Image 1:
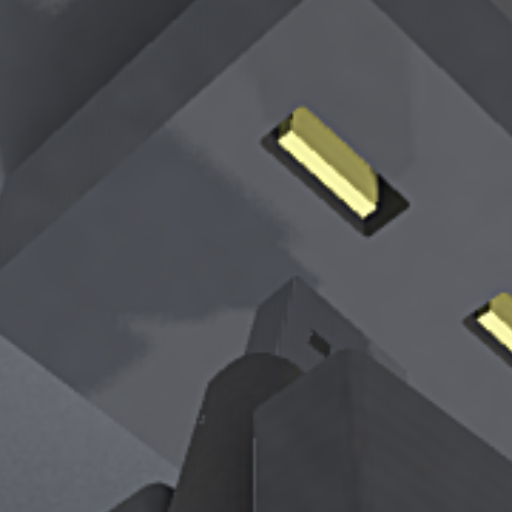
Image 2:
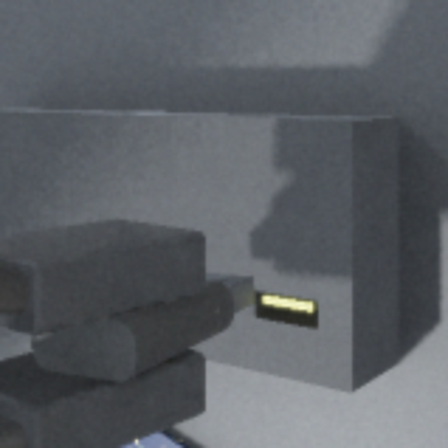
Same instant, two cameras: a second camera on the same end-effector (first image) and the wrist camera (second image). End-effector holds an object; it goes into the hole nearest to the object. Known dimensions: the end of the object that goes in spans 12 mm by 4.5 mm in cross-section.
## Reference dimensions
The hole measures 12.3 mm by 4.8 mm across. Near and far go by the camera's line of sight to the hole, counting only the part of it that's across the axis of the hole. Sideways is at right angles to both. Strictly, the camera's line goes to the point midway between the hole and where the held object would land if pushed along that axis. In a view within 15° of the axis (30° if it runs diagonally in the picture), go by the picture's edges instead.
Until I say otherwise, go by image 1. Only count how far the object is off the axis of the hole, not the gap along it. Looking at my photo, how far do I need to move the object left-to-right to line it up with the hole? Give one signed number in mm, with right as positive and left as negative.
-0.7 mm
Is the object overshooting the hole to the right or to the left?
right
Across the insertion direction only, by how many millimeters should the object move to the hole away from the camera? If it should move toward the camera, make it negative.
-7.5 mm
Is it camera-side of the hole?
No.
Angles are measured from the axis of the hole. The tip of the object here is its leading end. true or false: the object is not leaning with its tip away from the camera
false
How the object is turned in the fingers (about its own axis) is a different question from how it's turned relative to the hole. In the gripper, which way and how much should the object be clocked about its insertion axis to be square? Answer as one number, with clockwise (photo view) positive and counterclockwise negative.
2.6°
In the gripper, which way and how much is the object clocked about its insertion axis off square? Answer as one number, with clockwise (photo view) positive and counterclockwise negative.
-2.6°
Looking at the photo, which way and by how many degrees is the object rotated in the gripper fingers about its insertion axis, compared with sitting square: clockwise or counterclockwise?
counterclockwise, 2.6°
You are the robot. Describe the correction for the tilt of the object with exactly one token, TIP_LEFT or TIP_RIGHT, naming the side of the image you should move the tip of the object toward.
TIP_LEFT
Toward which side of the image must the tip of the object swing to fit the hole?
Left
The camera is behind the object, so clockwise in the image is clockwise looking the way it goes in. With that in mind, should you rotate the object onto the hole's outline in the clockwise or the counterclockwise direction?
Rotate it in the clockwise direction.
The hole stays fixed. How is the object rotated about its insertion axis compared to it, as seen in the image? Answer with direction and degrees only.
counterclockwise 2.6 degrees
